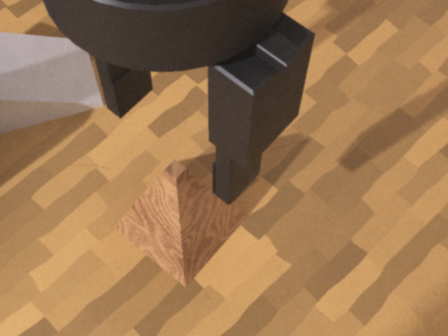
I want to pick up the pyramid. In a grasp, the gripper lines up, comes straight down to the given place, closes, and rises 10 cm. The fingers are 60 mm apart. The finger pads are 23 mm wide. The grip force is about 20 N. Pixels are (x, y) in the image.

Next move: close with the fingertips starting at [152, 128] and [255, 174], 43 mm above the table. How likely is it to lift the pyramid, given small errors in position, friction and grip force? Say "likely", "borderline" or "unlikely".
unlikely
